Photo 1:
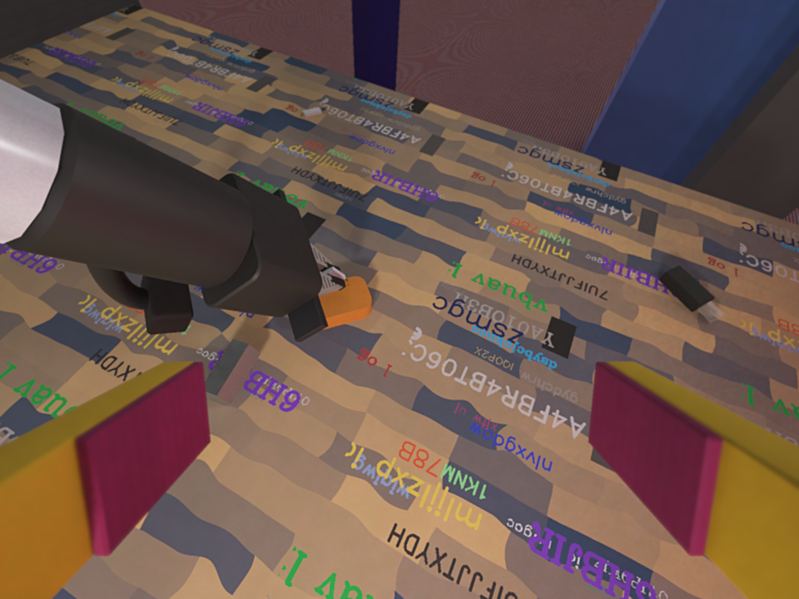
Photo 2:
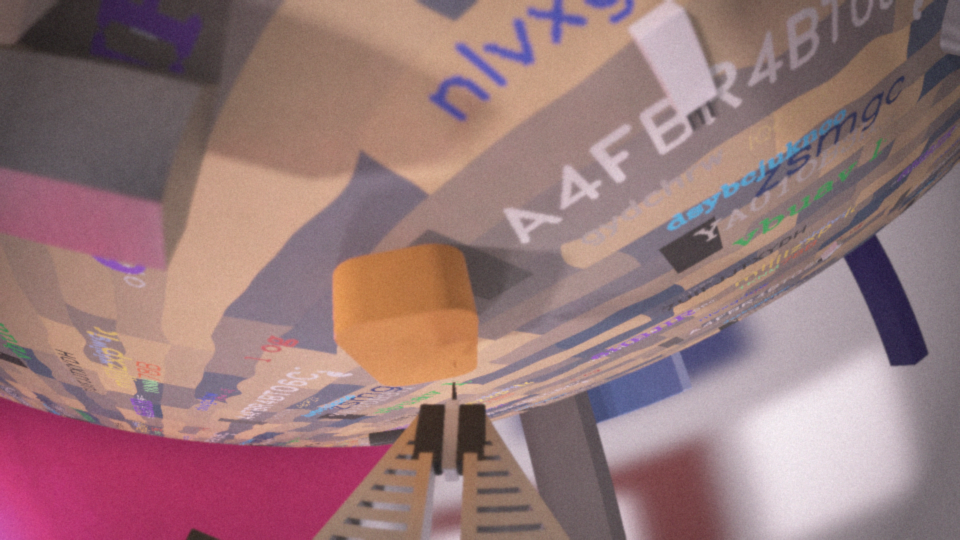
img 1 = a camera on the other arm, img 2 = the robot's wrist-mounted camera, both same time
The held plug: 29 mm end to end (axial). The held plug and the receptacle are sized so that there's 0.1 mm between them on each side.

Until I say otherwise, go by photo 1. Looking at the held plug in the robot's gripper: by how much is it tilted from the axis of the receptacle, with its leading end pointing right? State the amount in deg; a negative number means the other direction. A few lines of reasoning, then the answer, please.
Leading end at [344, 281]
20 mm back along its center line: [333, 274]
If it were straight, that would be at [343, 266]
The difference has a component of 10.2 px left
At about 1.33 px/mm, that's 10.2 / 1.33 = 7.7 mm
Its tail end leans asin(7.7 / 20) = 23° that way, so its leading end points right
Answer: 23
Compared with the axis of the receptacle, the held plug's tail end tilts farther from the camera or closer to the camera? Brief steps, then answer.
Leading end at [344, 281]
20 mm back along its center line: [333, 274]
If it were straight, that would be at [343, 266]
The difference has a component of 5.5 px closer to the camera
At about 1.04 px/mm, that's 5.5 / 1.04 = 5.3 mm
Its tail end leans asin(5.3 / 20) = 15° that way, so its leading end points farther from the camera
Answer: Closer
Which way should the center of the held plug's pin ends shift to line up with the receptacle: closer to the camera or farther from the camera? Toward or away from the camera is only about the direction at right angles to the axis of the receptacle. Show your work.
Photo 1: leading end at [344, 281], receptacle at [345, 285]
Photo 2: leading end at [454, 387], receptacle at [455, 364]
Let g be the gap along the axis, d the offset away from photo 1's camera, and s the offset to the right in photo 1
s ≈ -0.4 mm
In photo 1 it looks 2.8 mm out along the axis: 0.58 g + 0.81 d = 2.8
In photo 2 it looks 6.9 mm out along the axis: 0.97 g + 0.05 d + 0.26 s = 6.9
Solving: g = 7.3 mm, d = -1.8 mm
Answer: Farther
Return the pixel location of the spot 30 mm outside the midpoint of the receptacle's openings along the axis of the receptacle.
[343, 262]
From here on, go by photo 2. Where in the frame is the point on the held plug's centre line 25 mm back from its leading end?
[451, 462]
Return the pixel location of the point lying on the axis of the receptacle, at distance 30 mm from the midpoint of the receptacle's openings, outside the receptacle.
[475, 459]
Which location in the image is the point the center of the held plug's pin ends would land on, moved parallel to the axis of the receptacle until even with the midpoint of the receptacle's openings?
[450, 364]
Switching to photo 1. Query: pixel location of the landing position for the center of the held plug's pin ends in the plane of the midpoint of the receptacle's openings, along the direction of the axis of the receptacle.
[345, 287]
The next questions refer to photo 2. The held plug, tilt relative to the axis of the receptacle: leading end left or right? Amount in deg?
Right, 11 degrees
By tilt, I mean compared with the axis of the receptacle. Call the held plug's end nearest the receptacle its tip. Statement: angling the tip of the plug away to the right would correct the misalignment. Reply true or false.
false
